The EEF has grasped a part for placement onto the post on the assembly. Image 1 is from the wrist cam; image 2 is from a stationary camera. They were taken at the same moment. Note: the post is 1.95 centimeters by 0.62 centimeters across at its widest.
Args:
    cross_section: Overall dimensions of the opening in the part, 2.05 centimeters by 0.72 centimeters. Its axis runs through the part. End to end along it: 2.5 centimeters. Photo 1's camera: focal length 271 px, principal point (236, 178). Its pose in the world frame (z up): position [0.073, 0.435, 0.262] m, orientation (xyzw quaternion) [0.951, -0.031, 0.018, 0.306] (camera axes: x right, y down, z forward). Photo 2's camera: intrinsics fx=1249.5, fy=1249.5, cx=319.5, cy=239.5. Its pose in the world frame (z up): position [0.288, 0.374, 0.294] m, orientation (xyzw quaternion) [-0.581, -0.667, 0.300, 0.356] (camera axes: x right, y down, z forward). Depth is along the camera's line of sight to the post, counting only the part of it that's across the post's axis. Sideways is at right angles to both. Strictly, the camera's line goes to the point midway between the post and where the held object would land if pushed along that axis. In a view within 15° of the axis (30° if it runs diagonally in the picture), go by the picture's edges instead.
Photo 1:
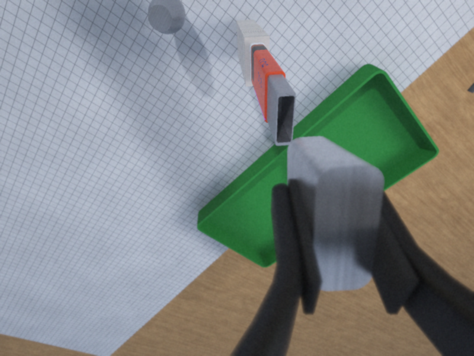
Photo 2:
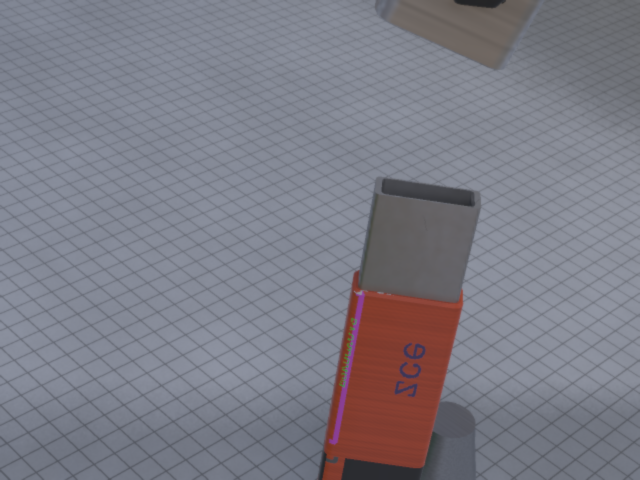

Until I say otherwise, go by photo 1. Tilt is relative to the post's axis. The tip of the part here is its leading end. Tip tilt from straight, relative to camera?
15.8° away from the camera.
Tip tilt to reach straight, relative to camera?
15.8° toward the camera.
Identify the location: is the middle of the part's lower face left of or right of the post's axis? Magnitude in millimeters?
Left, 2 mm
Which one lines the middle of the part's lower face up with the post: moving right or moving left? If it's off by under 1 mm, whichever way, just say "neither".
Right
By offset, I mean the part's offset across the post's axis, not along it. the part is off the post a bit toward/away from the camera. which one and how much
away, 3 mm
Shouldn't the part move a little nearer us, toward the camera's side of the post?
Yes
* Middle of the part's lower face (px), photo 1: (308, 182)
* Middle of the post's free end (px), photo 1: (285, 120)
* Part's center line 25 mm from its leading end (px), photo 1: (344, 232)
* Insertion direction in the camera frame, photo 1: [-0.05, -0.58, 0.81]
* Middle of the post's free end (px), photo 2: (428, 192)
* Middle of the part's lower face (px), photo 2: (439, 33)
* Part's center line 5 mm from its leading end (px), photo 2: (453, 8)
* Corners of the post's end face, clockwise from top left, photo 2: (376, 175), (480, 191), (481, 209), (374, 193)
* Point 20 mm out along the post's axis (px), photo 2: (448, 96)
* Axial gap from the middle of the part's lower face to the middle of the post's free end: 31 mm
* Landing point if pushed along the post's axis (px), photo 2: (408, 189)
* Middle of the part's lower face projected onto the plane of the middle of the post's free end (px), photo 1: (284, 130)
